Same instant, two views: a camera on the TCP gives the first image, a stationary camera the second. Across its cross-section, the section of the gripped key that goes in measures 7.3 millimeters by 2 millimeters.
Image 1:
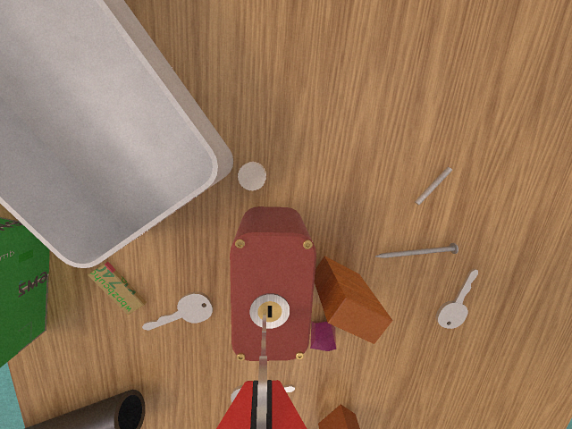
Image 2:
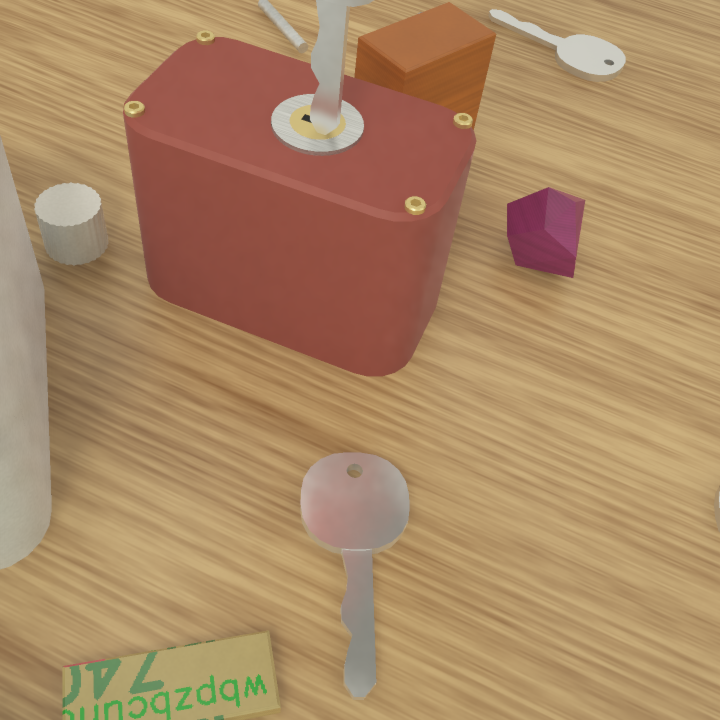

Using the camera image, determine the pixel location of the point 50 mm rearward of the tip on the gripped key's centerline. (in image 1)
[261, 410]

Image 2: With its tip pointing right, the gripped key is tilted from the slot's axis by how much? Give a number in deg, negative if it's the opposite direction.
0

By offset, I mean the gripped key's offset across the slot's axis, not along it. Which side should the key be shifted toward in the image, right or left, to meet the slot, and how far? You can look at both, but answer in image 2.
Left, 1.3 mm

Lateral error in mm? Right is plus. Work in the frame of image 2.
1.3 mm

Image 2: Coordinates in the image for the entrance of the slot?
[317, 121]

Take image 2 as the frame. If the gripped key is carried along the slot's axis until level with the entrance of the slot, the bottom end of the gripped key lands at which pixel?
[322, 131]

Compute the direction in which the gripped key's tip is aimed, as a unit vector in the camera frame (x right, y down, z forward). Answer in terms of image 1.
[-0.07, -0.27, 0.96]

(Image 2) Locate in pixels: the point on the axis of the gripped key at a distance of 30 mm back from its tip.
[331, 12]

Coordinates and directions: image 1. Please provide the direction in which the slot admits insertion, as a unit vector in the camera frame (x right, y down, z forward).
[-0.07, -0.27, 0.96]

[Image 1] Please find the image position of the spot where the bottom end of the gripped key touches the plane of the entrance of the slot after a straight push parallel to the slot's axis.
[264, 315]

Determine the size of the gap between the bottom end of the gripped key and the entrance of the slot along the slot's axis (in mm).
0.2 mm

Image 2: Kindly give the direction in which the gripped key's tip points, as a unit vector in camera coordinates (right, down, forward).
[-0.09, 0.61, 0.78]

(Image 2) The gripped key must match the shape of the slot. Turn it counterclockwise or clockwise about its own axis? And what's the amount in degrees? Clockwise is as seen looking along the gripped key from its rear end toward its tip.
0°

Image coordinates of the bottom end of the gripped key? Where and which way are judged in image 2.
[322, 131]

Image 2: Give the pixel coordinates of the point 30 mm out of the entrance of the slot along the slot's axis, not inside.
[325, 2]

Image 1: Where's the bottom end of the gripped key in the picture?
[264, 316]

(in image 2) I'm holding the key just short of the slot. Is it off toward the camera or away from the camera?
It's off toward the camera.

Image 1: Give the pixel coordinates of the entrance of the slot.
[269, 311]
